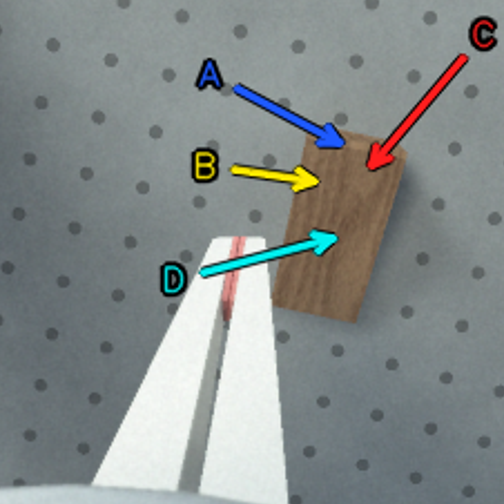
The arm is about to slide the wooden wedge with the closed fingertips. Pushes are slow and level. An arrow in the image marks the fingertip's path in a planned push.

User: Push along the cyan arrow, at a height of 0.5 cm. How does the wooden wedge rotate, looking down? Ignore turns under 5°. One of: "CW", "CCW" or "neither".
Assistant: CCW

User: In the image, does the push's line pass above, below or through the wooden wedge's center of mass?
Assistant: Below it

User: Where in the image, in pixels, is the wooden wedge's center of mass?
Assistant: (338, 205)

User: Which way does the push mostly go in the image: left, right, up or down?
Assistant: right

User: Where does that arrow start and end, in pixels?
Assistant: From (203, 272) to (332, 238)
